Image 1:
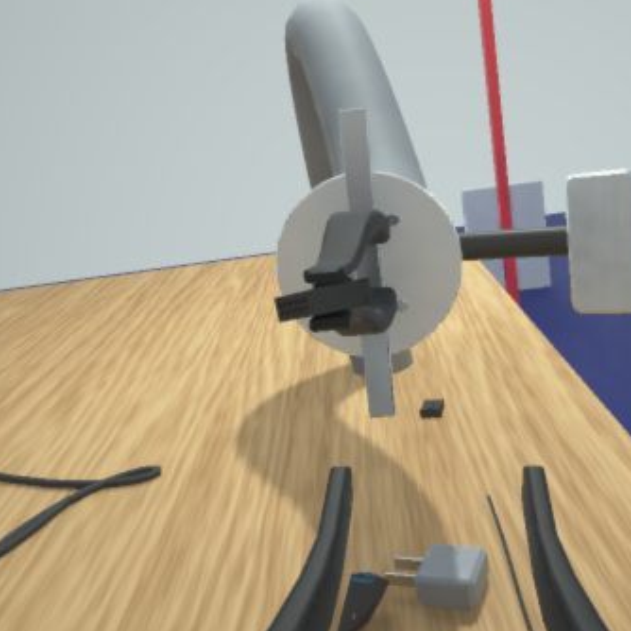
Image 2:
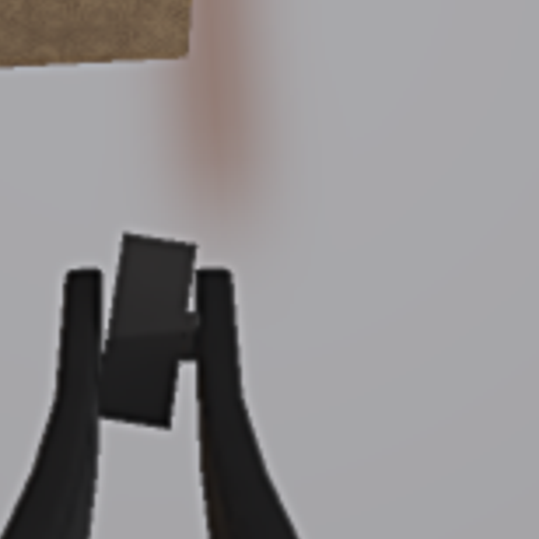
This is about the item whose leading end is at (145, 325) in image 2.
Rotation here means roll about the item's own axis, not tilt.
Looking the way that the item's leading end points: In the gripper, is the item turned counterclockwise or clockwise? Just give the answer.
Clockwise
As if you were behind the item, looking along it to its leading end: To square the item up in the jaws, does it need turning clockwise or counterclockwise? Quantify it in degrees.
9° counterclockwise
